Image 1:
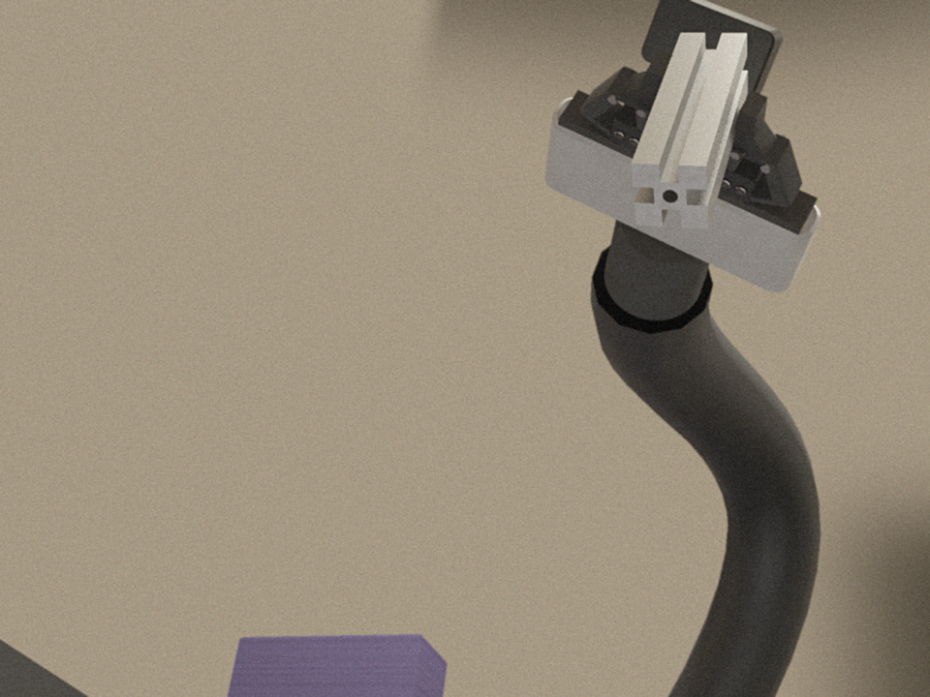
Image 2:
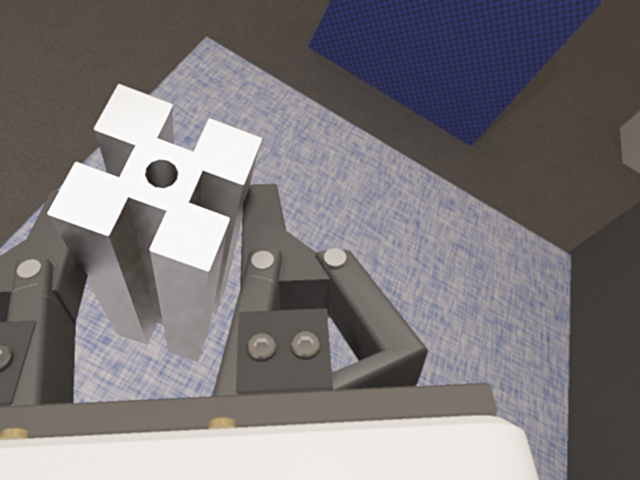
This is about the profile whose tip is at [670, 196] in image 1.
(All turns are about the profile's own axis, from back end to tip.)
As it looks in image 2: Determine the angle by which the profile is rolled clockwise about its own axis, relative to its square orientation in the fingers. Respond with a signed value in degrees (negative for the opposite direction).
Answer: 19.7
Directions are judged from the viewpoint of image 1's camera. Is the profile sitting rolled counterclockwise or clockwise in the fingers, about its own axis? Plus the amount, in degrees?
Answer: Counterclockwise, 19.7 deg
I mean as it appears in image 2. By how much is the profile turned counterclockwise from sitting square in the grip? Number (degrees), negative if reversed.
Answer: -19.7
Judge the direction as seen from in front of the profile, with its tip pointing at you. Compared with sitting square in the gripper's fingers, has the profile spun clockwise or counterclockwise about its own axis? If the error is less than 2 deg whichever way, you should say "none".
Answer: Counterclockwise
